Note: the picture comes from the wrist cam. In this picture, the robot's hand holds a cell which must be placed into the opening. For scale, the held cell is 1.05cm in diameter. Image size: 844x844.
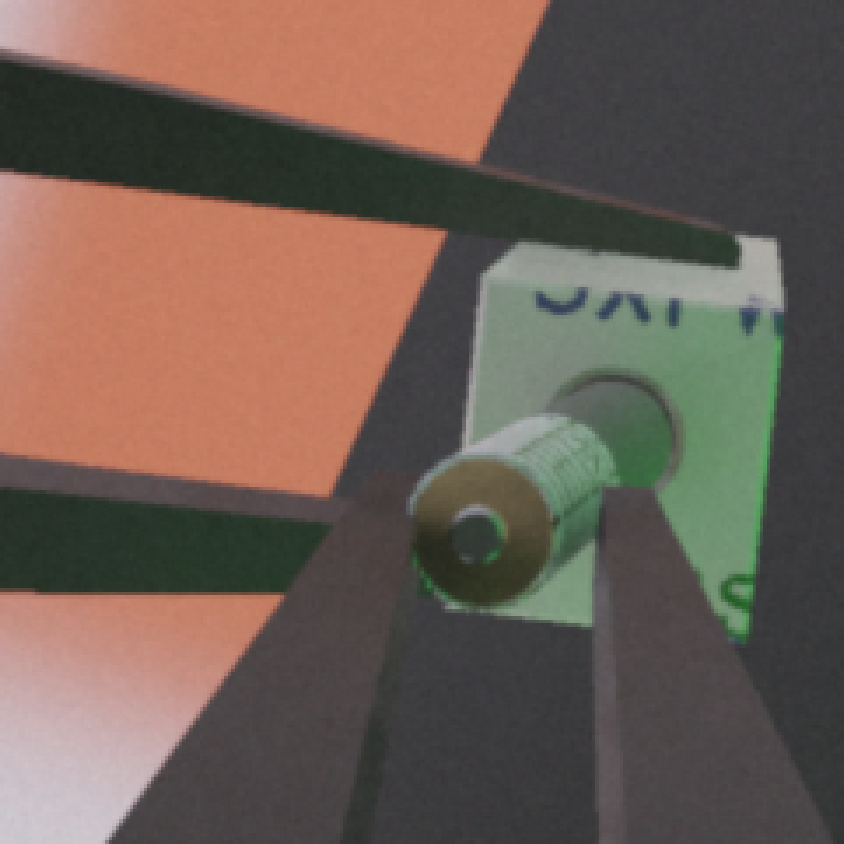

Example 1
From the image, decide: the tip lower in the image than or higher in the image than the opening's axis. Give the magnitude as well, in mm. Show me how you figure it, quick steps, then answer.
Tip at [613, 440], opening at [612, 438]
Gap along the axis ≈ 0.8 mm
Pushed straight in, it lands at [613, 438]
Its miss has a component of 0.2 px toward the bottom of the picture
Scale that way ≈ 11.37 px/mm
Offset = 0.2 / 11.37 = 0.0 mm
=> 0.0 mm

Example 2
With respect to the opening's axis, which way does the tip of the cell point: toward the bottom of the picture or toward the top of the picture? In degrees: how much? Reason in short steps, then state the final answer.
Tip at [613, 440]
30 mm back along its center line: [531, 497]
If it were straight, that would be at [584, 524]
The difference has a component of 25.5 px toward the top of the picture
At about 13.77 px/mm, that's 25.5 / 13.77 = 1.9 mm
Its rear end leans asin(1.9 / 30) = 4° that way, so its tip points toward the bottom of the picture
=> down, 4 degrees

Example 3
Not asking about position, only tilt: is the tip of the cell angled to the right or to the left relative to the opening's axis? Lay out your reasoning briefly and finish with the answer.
Tip at [613, 440]
30 mm back along its center line: [531, 497]
If it were straight, that would be at [584, 524]
The difference has a component of 52.7 px to the left
At about 13.86 px/mm, that's 52.7 / 13.86 = 3.8 mm
Its rear end leans asin(3.8 / 30) = 7° that way, so its tip points to the right
=> right
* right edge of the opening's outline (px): [675, 439]
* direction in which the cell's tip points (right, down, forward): [0.15, 0.03, 0.99]
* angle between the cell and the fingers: 16 degrees
